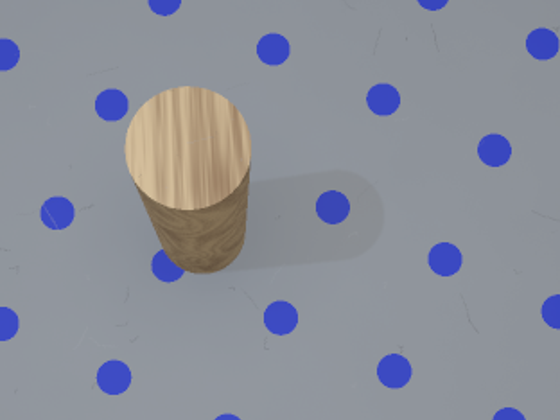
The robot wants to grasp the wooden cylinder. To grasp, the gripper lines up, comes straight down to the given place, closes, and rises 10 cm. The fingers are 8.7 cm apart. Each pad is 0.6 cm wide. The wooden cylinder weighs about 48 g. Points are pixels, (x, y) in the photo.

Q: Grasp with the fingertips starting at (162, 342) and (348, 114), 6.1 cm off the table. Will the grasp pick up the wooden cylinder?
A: No.
